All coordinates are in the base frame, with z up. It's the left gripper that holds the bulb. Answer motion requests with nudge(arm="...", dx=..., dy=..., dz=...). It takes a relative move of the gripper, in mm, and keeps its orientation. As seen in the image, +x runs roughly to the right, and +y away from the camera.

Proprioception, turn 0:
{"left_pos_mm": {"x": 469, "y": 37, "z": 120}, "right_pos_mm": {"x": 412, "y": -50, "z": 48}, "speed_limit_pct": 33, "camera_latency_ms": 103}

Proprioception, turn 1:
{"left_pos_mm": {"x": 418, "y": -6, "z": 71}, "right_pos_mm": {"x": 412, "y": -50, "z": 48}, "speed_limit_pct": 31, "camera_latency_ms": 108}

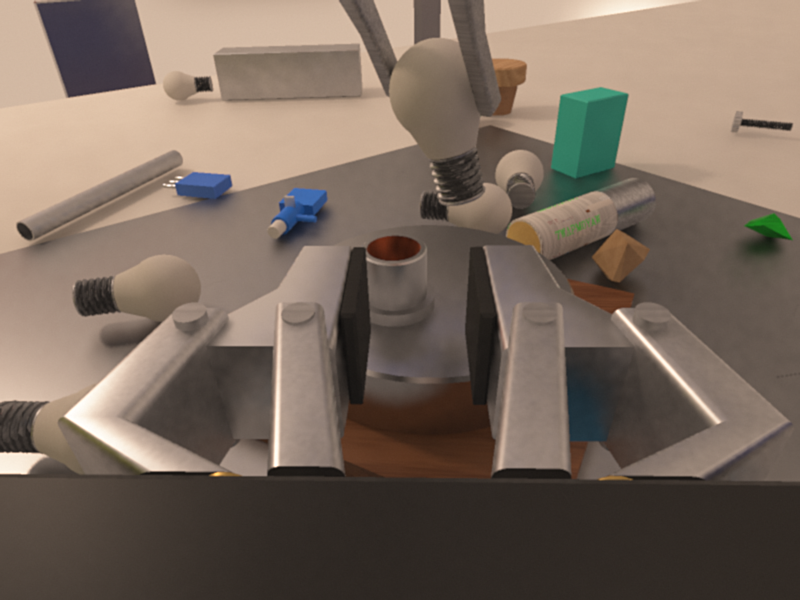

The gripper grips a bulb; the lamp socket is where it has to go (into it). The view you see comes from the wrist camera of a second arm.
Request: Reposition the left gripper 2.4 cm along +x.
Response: nudge(arm="left", dx=24, dy=0, dz=0)
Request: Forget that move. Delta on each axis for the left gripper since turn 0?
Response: {"x": -51, "y": -43, "z": -49}
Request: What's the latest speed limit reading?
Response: 31%
